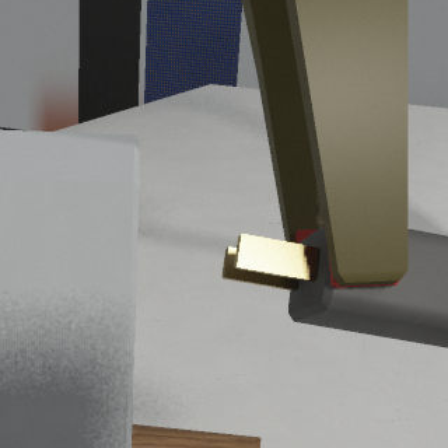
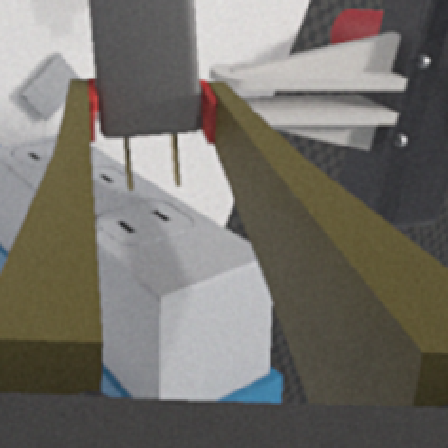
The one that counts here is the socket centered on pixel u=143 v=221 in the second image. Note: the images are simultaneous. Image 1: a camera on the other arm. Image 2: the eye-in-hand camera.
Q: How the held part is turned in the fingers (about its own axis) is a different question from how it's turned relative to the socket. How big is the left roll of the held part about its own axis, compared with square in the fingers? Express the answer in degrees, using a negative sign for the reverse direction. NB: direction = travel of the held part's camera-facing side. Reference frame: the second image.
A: 0.5
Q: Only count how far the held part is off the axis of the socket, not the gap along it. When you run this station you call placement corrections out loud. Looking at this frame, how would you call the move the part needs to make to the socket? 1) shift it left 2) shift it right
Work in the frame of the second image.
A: 1
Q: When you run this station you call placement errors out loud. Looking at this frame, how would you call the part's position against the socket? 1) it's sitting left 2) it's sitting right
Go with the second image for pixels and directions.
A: 2
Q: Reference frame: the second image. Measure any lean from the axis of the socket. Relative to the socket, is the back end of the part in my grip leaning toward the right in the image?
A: No
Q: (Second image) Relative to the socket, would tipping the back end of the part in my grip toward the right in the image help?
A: Yes
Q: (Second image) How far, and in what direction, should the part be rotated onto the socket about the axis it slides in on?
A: 30.3 degrees counterclockwise
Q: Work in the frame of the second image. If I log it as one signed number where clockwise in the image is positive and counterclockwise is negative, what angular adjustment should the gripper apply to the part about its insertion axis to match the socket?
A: -30.3°
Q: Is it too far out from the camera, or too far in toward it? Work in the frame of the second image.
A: Too far in toward the camera, 13 mm.
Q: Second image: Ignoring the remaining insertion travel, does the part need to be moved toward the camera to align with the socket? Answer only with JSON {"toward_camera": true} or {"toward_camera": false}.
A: {"toward_camera": false}
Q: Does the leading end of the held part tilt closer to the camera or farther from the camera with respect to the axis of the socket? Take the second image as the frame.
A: Closer
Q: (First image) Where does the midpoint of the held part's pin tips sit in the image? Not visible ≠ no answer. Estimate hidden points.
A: [229, 256]
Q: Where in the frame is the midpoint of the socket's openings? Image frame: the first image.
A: [134, 326]
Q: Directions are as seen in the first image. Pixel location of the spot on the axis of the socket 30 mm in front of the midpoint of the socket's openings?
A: [292, 330]
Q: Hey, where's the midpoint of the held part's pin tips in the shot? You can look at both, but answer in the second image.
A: [153, 185]
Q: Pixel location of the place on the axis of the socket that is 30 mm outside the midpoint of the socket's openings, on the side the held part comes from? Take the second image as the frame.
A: [143, 125]
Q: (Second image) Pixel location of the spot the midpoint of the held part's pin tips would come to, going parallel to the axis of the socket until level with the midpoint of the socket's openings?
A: [153, 245]
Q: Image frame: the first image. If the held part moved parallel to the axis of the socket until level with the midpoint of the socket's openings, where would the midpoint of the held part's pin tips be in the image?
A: [136, 254]
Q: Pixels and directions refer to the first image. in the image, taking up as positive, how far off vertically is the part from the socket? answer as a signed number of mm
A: +14 mm
